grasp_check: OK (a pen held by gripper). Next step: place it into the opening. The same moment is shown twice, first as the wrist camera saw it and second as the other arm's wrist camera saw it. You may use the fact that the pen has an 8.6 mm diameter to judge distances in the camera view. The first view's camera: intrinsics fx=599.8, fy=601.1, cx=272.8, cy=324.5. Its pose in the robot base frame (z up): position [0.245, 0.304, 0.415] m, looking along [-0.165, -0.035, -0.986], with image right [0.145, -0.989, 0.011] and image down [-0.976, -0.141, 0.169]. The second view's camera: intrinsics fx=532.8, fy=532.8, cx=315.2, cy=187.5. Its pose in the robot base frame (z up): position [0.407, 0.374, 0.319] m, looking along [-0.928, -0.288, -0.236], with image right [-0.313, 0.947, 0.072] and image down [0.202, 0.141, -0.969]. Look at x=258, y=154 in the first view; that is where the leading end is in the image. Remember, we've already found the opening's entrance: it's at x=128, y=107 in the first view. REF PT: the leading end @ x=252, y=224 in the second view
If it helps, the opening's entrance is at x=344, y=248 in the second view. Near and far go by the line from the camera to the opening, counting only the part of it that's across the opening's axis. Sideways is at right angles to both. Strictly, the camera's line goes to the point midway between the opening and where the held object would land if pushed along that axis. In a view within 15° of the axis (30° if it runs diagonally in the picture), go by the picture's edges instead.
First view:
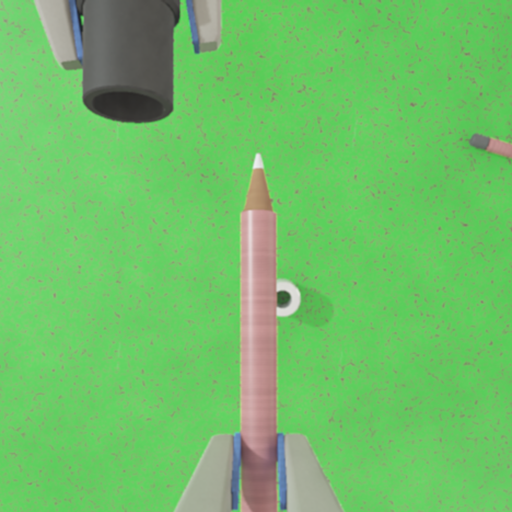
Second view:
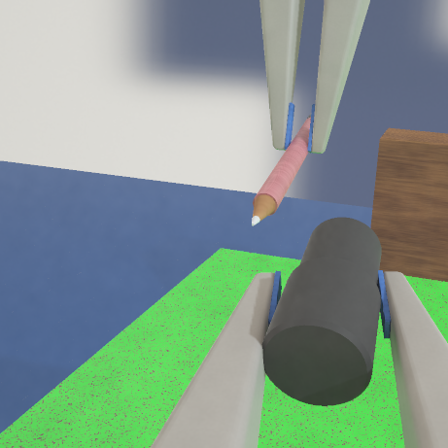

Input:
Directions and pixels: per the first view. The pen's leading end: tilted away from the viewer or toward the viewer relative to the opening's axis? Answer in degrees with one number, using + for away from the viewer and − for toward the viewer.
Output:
-1
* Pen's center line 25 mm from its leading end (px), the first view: x=258, y=259
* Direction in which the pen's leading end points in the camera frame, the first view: [0.00, -1.00, 0.03]
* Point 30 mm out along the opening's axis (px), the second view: x=357, y=201
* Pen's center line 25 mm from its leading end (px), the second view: x=273, y=191
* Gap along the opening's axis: 10.5 mm
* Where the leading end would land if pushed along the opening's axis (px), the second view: x=242, y=242
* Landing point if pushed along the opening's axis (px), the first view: x=258, y=111
